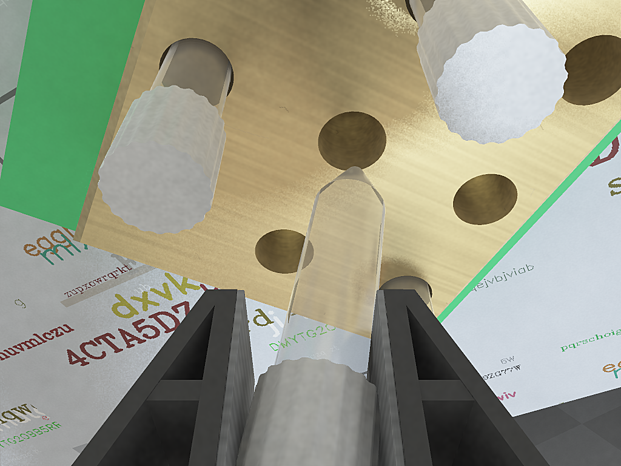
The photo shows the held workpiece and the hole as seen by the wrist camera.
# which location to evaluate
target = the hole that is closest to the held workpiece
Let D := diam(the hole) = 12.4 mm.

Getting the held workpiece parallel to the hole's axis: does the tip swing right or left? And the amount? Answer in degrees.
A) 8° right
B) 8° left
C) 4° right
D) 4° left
B
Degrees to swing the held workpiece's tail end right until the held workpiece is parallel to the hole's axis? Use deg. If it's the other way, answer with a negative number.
+8
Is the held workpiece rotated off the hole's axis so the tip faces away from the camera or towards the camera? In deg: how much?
away, 1°
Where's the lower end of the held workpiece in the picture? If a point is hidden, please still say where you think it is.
[355, 173]
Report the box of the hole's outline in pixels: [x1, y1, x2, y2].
[318, 111, 386, 170]
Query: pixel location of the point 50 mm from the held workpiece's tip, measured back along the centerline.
[311, 439]
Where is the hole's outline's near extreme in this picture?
[348, 111]
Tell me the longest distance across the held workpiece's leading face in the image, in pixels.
17 px
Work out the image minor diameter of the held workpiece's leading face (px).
14 px
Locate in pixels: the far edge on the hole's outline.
[355, 170]
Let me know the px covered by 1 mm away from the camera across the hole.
4.8
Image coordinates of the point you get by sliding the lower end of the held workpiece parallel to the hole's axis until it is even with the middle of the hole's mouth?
[352, 144]
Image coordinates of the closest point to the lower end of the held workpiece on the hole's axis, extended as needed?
[355, 171]
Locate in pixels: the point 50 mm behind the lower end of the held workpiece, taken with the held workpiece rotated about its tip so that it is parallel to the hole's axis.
[383, 445]
